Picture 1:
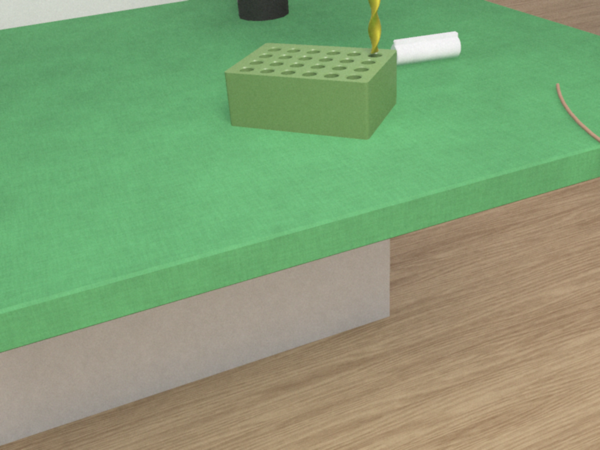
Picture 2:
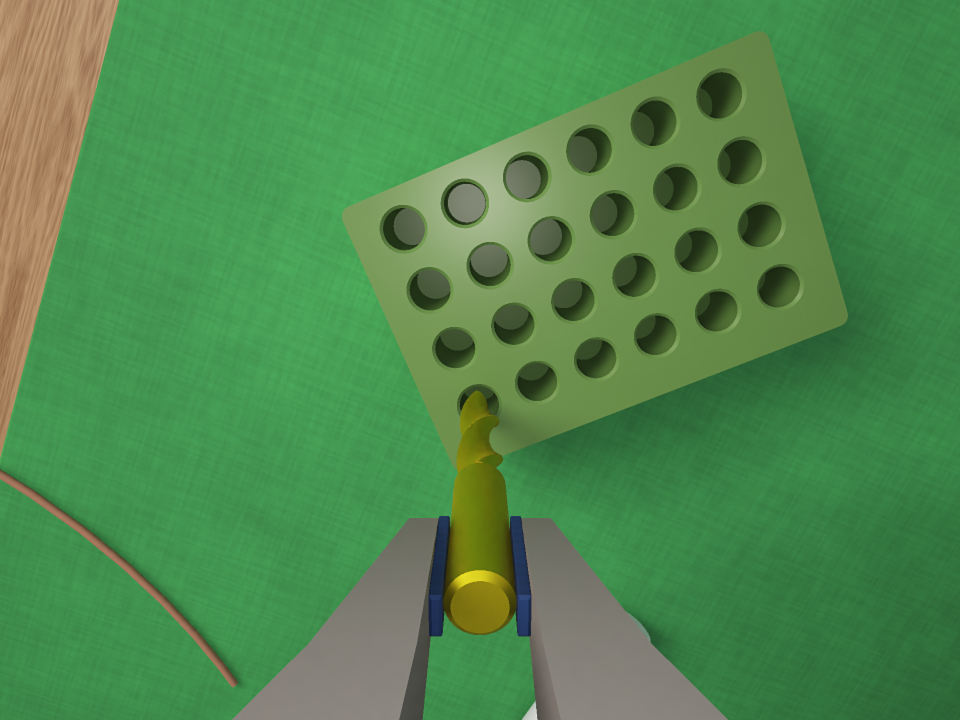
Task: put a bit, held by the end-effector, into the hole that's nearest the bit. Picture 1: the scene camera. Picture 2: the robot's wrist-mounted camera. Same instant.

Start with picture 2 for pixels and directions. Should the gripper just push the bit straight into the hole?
Yes. It's lined up and straight, so slide it straight in.
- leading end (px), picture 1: (374, 51)
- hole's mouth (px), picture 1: (374, 55)
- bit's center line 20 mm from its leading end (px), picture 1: (374, 28)
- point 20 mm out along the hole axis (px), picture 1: (374, 32)
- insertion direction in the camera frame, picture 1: [0.07, 0.86, 0.51]
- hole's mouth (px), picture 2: (479, 405)
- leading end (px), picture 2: (479, 408)
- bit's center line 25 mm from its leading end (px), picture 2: (479, 436)
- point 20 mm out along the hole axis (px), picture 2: (479, 426)
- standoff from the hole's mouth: 2.9 mm
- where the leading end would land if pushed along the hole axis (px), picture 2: (479, 405)
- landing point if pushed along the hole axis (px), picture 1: (374, 55)
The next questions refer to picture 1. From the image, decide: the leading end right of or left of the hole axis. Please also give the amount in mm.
0.2 mm left
